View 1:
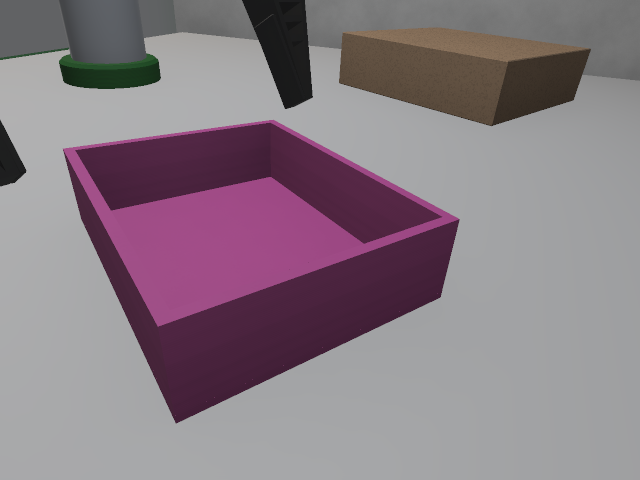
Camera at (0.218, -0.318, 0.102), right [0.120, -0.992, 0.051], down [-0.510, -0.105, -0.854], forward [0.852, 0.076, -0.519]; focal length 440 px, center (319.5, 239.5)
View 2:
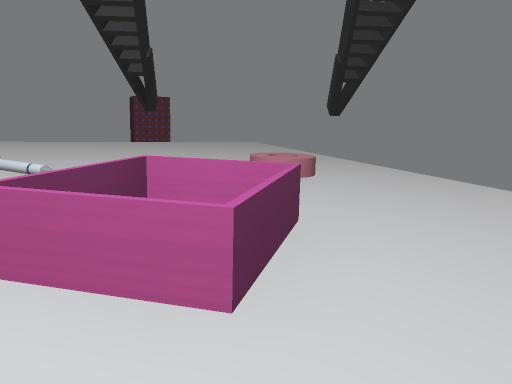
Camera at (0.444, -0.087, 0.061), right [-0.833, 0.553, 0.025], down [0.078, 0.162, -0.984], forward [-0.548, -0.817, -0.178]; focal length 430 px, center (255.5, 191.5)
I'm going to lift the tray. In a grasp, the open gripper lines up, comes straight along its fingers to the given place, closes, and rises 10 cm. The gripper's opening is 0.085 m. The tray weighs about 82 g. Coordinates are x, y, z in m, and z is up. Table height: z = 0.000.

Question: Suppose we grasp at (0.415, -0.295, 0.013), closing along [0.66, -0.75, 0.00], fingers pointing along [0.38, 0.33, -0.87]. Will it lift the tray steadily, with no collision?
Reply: Yes
